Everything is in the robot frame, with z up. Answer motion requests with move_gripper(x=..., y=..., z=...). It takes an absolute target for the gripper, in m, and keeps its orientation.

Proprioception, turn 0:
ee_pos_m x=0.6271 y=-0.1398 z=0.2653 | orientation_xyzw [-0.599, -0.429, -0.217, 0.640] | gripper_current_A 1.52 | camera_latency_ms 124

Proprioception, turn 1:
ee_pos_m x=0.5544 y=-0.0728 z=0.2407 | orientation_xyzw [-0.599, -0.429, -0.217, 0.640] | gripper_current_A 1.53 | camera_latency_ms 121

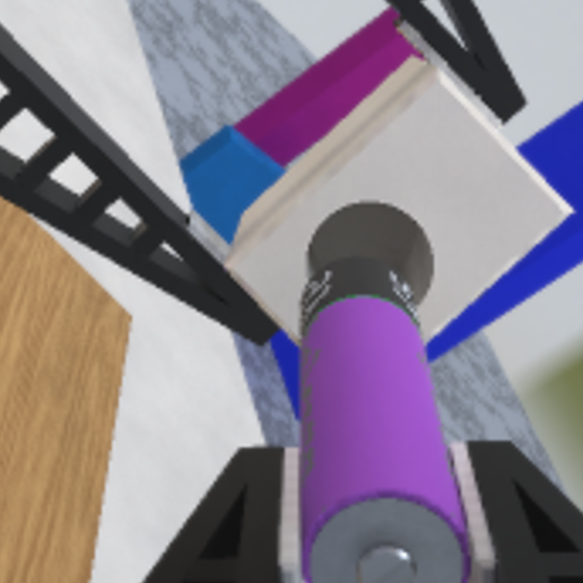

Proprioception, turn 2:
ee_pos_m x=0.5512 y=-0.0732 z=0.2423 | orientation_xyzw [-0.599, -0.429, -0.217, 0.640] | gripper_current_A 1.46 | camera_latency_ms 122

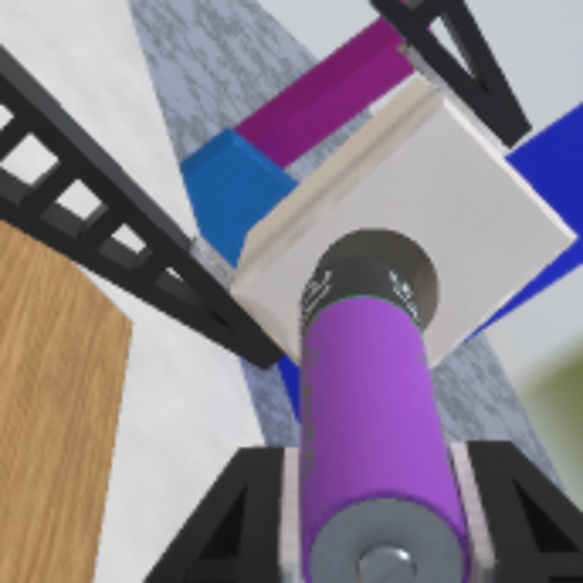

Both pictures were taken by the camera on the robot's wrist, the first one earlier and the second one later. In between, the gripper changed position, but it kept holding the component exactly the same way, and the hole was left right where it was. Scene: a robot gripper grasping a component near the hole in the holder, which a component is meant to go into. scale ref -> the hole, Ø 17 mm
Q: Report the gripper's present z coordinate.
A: 0.2423

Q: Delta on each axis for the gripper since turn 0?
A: x=-0.0759 y=0.0666 z=-0.0230
